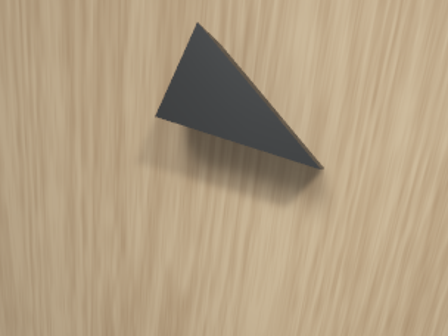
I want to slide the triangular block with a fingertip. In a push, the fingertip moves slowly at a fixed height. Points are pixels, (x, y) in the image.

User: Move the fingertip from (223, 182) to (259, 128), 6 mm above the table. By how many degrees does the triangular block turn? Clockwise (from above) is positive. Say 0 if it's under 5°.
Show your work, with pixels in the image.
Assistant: In the image, it goes mostly up.
The center of mass is at (236, 110). Projected to the push's height, it's at (241, 112).
The push's line passes right of the center of mass.
Pushing up, right of the center of mass, turns it counterclockwise.
Answer: -21
